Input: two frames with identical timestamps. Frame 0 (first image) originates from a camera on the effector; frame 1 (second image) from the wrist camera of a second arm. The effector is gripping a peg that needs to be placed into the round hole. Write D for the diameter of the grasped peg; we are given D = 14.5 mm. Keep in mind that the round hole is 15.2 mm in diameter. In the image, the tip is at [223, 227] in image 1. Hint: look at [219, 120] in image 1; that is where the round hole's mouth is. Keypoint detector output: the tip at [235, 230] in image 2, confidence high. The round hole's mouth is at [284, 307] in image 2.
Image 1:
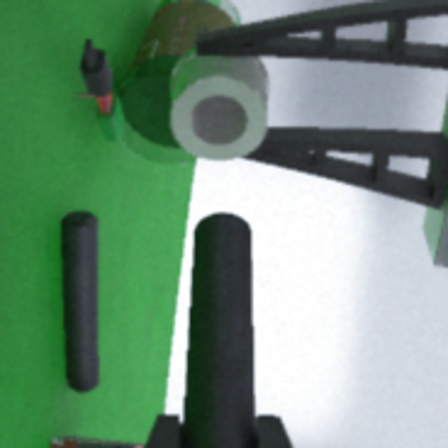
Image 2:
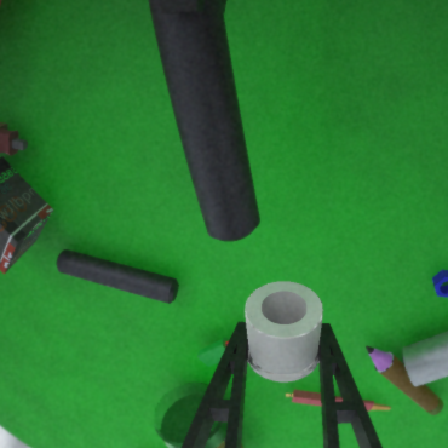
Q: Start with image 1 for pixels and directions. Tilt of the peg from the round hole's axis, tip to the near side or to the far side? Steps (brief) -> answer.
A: If it were straight, the peg would be seen about 35° from end-on
It's seen about 44° from end-on
Its back end leans 44 - 35 = 9° to the far side, so its tip points to the near side
Final answer: near side

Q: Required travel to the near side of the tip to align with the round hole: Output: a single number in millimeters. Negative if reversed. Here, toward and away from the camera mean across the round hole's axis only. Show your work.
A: Image 1: tip at [223, 227], round hole at [219, 120]
Image 2: tip at [235, 230], round hole at [284, 307]
Let g be the gap along the axis, d the offset away from image 1's camera, and s the offset to the right in image 1
s ≈ 1.5 mm
In image 1 it looks 25.7 mm out along the axis: 0.45 g + 0.9 d - 0.01 s = 25.7
In image 2 it looks 20.3 mm out along the axis: 0.69 g + 0.03 d - 0.72 s = 20.3
Solving: g = 30.4 mm, d = 13.4 mm
Final answer: 13.4
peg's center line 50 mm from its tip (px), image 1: [219, 405]
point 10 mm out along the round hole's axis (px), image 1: [218, 138]
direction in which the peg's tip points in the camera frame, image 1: [0.00, -0.84, 0.54]
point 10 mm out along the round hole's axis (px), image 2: [284, 284]
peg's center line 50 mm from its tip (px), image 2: [192, 40]
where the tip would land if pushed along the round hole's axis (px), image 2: [242, 308]
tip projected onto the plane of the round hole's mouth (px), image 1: [223, 164]
